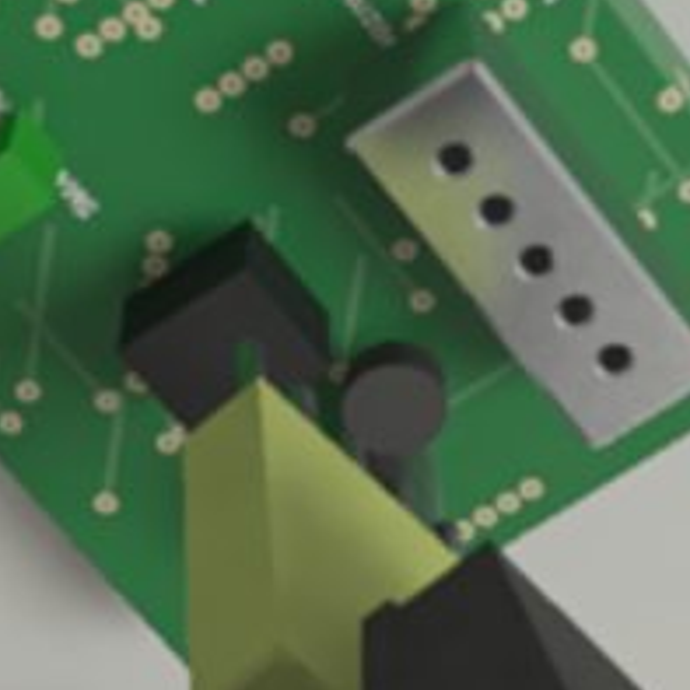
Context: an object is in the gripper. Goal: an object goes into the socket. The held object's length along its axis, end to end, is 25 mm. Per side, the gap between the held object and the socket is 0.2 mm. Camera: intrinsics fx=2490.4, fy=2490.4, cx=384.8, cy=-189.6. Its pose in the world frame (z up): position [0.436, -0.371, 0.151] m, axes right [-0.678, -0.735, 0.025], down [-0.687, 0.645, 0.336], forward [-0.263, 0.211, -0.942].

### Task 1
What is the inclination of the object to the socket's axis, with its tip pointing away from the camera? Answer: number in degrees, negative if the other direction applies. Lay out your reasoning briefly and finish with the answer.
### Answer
If it were straight, the object would be seen about 34° from end-on
It's seen about 34° from end-on
Its rear end leans 34 - 34 = 0°
=> 0

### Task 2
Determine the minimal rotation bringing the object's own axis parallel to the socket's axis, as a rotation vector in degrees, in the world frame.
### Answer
[-3, 3, 0]

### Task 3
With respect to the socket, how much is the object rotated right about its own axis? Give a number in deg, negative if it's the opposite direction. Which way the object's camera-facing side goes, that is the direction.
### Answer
-6

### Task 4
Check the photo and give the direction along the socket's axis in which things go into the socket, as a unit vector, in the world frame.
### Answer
[0.00, 0.00, -1.00]

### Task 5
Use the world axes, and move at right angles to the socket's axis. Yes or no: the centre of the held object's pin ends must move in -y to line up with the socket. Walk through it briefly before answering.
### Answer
Move right ≈ 9.8 mm, along [-0.61, -0.79, 0.00]
Move away from the camera ≈ -4.9 mm, along [-0.79, 0.61, 0.00]
y: 9.8 × -0.79 + -4.9 × 0.61 = -10.7 mm
=> Yes

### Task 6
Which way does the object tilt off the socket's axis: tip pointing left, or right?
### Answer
Left

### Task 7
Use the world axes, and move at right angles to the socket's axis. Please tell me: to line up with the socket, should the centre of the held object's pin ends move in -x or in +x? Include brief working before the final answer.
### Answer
Move right ≈ 9.8 mm, along [-0.61, -0.79, 0.00]
Move away from the camera ≈ -4.9 mm, along [-0.79, 0.61, 0.00]
x: 9.8 × -0.61 + -4.9 × -0.79 = -2.1 mm
=> -x

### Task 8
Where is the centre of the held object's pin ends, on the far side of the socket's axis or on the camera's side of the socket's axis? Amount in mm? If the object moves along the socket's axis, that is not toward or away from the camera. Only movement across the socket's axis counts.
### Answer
Far side, 4.9 mm

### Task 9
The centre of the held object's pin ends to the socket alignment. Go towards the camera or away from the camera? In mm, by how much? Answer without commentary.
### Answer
Towards, 4.9 mm
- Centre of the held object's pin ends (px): [349, 443]
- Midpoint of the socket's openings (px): [536, 263]
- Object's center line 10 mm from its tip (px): [366, 574]
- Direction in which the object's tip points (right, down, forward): [-0.09, -0.34, 0.94]
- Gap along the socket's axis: 6.8 mm
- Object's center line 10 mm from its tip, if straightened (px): [351, 574]
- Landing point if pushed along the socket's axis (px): [347, 365]
